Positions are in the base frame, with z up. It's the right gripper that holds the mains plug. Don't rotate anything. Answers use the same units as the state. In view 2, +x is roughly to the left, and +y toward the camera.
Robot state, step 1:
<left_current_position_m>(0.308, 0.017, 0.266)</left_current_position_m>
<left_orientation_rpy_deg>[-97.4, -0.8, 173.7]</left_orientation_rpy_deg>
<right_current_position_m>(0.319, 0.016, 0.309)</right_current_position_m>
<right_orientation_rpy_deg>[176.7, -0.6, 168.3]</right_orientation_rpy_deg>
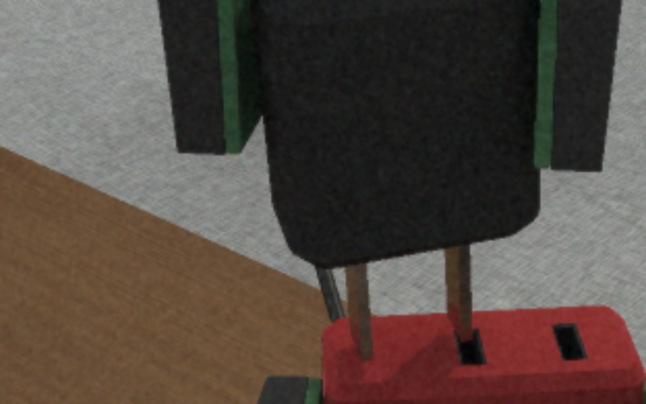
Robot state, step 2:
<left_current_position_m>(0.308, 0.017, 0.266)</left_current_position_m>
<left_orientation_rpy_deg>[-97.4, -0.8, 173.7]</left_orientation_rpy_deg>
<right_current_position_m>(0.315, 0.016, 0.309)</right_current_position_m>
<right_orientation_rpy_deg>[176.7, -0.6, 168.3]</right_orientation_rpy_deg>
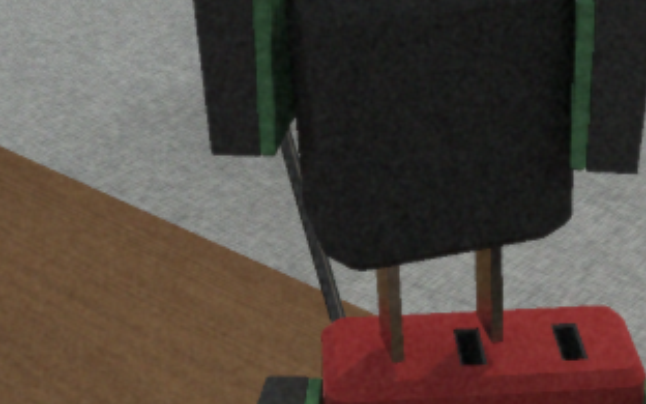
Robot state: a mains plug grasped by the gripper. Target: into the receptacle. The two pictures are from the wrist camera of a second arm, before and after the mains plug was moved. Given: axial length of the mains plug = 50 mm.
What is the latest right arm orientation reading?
[176.7, -0.6, 168.3]
